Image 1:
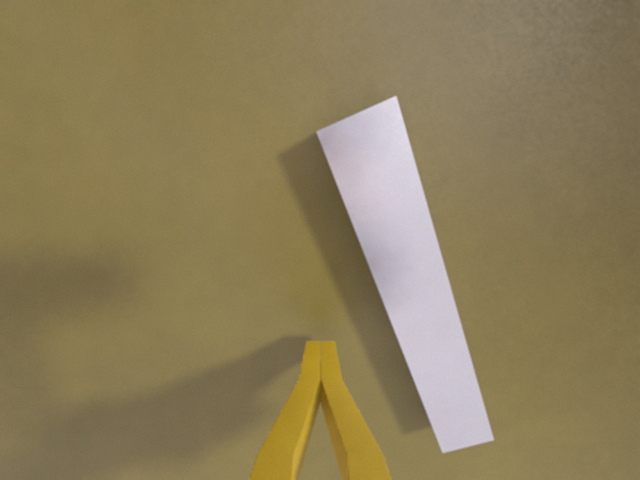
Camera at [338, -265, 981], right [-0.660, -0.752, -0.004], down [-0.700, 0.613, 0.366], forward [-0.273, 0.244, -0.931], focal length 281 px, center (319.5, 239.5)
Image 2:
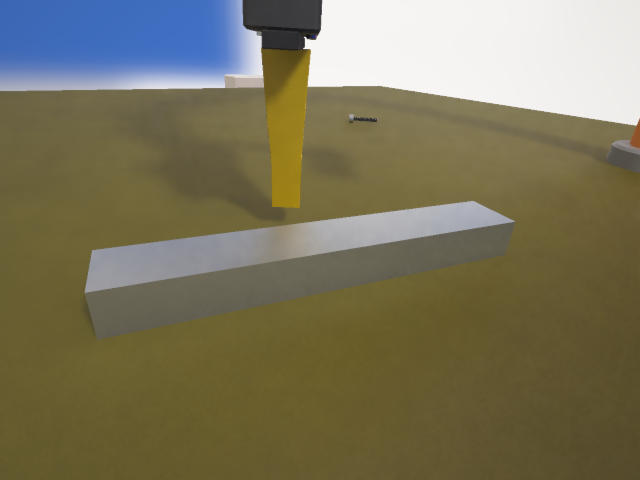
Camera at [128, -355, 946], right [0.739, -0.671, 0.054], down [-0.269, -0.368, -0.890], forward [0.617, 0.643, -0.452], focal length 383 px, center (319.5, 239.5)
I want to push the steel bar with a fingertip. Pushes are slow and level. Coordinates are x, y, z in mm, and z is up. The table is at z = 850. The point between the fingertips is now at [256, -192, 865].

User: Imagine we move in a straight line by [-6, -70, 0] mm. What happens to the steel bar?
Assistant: It slides, and turns clockwise by about 20° (seen from above).

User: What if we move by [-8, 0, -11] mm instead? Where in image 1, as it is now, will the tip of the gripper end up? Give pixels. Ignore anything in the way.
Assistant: [329, 347]

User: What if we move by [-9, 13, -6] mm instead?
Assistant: [314, 365]
